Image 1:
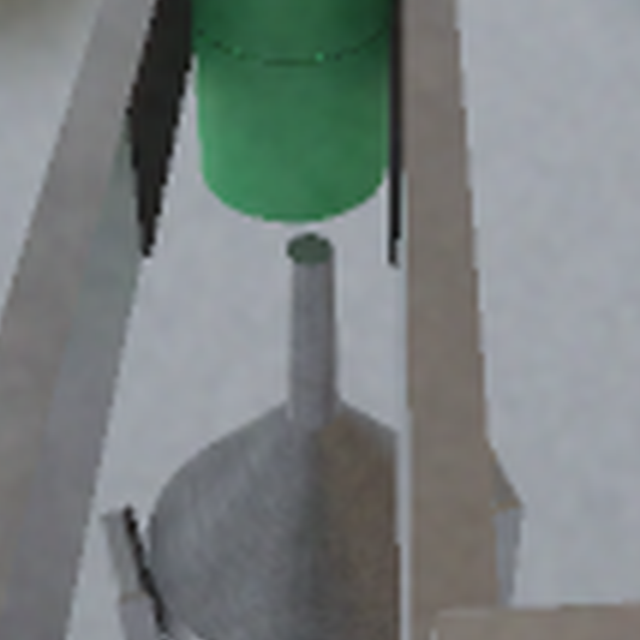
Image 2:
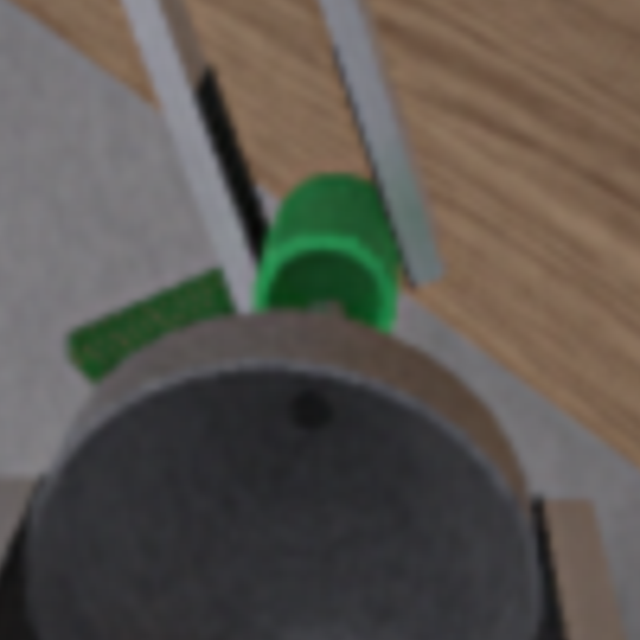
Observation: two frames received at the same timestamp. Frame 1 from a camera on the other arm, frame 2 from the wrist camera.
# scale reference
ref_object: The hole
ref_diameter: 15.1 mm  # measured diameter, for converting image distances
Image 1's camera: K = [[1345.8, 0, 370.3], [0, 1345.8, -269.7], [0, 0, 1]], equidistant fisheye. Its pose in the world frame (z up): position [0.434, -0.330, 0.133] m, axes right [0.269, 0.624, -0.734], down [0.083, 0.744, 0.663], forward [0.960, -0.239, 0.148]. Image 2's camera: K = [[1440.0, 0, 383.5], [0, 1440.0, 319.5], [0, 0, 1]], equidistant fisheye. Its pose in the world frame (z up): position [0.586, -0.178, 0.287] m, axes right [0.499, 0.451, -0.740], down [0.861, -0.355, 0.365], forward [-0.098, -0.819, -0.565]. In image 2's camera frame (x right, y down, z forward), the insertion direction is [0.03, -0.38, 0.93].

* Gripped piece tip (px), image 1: (309, 249)
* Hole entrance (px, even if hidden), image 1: (294, 166)
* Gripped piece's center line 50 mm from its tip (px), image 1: (316, 527)
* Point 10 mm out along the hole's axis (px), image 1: (296, 238)
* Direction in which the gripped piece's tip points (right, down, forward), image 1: [0.01, -0.94, -0.34]
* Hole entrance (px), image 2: (324, 303)
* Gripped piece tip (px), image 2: (326, 319)
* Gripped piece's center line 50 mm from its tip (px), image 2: (290, 525)
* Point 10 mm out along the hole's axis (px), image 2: (318, 332)
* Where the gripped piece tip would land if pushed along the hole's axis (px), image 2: (331, 289)
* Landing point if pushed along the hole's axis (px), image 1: (308, 175)

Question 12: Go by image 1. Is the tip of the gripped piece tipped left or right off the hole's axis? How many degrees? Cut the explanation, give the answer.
0°

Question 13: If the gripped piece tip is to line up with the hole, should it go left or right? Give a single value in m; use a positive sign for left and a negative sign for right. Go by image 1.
0.001

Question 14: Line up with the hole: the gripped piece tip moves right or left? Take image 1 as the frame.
Left
